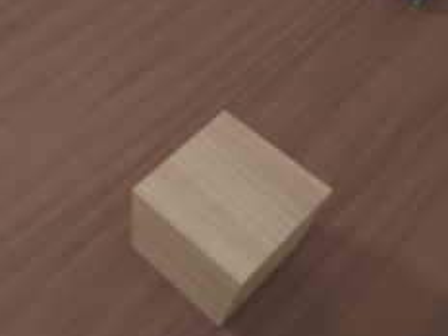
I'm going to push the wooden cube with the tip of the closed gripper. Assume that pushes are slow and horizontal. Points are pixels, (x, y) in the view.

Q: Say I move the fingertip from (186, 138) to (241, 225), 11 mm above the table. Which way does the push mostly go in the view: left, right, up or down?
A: down

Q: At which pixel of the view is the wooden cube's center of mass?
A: (221, 220)

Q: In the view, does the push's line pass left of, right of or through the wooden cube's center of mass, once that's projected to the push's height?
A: Right of it

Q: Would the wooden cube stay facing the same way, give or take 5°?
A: No
